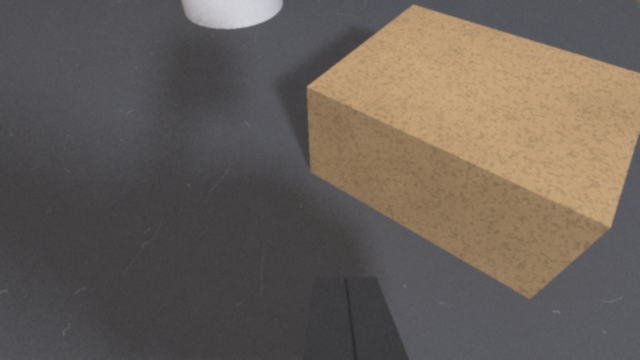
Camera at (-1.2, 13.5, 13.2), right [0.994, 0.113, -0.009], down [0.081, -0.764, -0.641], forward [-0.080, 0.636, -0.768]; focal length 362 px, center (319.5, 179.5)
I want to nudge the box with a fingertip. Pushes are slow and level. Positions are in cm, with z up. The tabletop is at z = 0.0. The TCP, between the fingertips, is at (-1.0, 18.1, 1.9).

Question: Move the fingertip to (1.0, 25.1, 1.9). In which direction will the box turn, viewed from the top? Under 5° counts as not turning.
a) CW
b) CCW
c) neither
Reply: a
